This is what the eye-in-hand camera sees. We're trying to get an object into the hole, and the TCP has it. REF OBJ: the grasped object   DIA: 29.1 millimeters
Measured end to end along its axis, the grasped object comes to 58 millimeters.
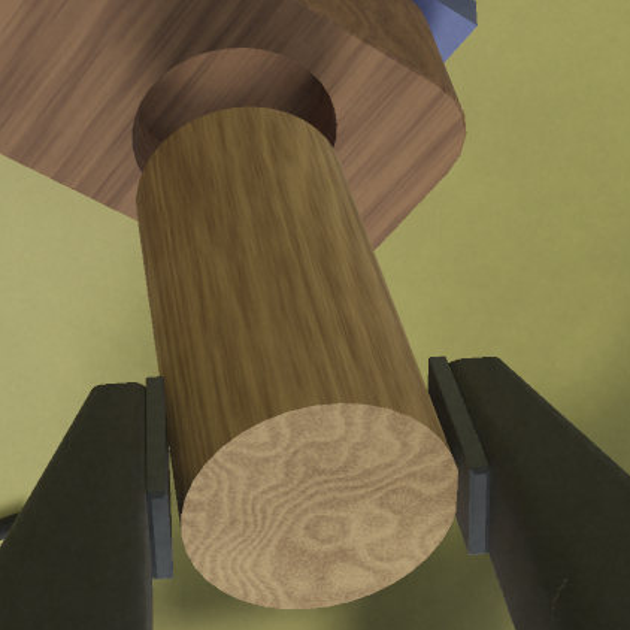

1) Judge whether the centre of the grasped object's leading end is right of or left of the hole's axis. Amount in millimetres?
0 mm
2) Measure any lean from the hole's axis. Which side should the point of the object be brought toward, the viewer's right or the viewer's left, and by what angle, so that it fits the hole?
The viewer's right, 3°
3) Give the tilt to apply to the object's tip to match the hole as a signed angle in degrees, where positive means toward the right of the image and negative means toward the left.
+3°
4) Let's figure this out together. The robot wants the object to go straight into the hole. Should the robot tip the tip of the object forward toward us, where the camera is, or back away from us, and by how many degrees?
Forward toward us, 3 degrees.
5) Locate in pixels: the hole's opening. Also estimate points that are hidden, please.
[234, 135]
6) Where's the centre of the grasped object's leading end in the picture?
[241, 197]
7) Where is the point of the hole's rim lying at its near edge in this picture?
[221, 49]
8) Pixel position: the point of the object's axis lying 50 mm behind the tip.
[307, 456]
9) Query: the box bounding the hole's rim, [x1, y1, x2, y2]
[132, 48, 336, 215]
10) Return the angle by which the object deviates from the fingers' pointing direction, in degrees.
11°
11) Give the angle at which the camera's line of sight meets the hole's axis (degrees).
36°
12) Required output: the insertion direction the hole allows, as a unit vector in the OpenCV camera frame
[-0.09, -0.56, 0.83]
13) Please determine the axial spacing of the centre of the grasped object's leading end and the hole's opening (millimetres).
15 mm
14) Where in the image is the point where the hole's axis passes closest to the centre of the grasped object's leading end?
[244, 198]
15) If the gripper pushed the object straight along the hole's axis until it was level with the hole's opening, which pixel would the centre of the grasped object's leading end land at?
[231, 134]
